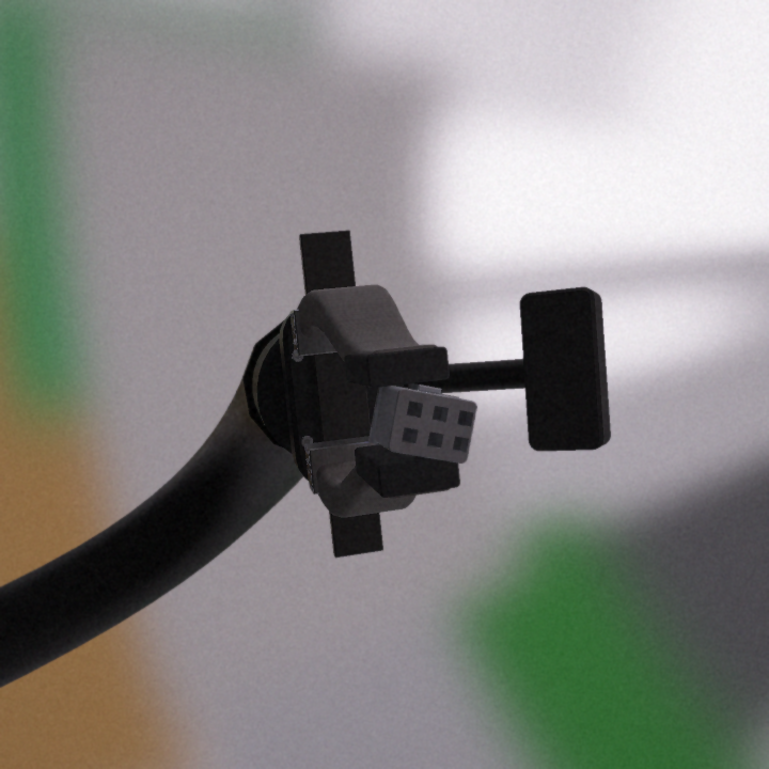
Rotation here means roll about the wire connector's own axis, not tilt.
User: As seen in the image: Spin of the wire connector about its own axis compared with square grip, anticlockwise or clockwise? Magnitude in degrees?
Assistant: Clockwise, 17°
